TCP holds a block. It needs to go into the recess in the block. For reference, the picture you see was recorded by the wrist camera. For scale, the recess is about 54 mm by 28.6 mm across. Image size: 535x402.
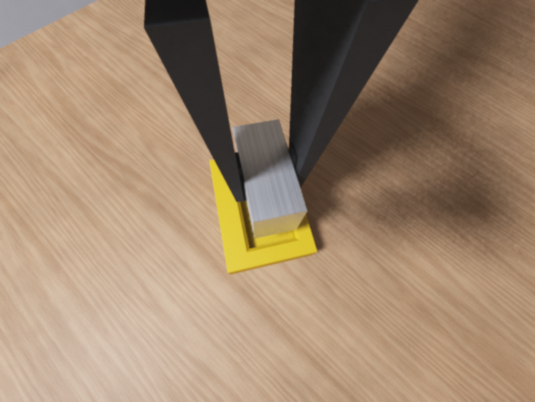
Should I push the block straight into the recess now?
Yes. It's lined up and straight, so guide it straight in.

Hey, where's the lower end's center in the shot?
(265, 193)

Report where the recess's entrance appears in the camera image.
(263, 201)

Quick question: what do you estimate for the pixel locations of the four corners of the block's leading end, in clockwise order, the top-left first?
(238, 161), (275, 154), (296, 229), (254, 238)

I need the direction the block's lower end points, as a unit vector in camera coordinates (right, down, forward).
[-0.03, 0.36, 0.93]

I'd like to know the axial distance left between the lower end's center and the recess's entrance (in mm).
14.1

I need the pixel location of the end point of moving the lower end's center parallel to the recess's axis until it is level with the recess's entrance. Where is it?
(265, 202)

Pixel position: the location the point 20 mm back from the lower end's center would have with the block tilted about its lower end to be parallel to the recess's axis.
(266, 178)

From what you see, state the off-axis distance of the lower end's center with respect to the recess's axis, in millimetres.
1.4
